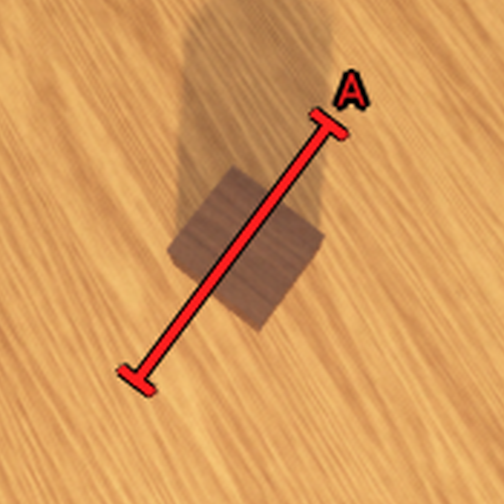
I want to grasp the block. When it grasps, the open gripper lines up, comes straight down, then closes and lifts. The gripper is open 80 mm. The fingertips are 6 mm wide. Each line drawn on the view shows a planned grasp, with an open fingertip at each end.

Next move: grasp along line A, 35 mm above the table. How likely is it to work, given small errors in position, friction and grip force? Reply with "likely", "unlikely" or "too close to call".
unlikely
